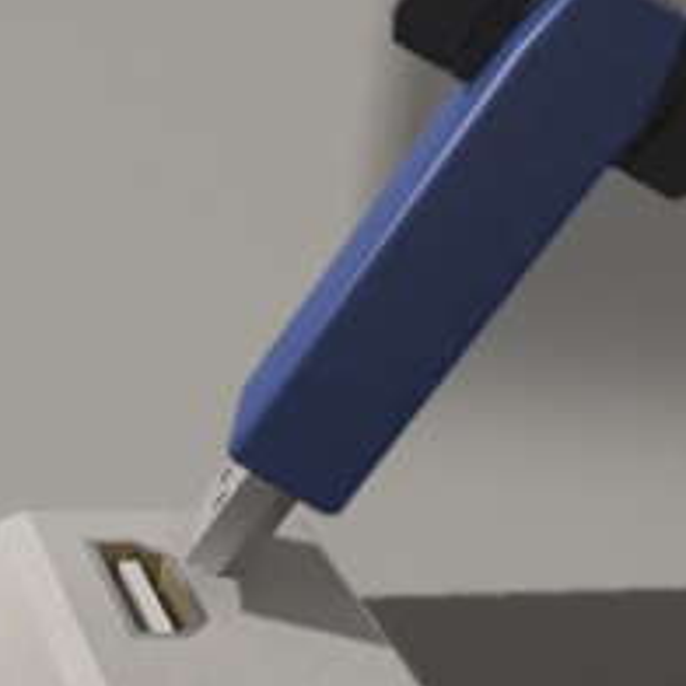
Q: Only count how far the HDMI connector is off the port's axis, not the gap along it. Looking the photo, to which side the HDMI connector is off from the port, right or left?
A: Right
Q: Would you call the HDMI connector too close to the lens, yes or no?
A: No
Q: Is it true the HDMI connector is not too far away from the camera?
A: No
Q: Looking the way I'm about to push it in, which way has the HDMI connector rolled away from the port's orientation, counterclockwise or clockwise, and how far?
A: Clockwise, 22°.
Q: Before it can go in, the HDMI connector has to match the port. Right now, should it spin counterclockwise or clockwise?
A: counterclockwise
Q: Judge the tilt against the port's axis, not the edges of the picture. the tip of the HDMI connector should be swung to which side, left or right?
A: right
